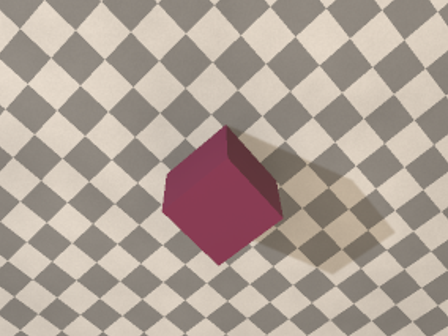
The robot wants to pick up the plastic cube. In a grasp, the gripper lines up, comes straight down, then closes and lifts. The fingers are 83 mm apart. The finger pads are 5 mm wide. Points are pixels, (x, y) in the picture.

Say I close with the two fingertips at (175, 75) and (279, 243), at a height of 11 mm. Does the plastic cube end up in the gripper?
Yes.
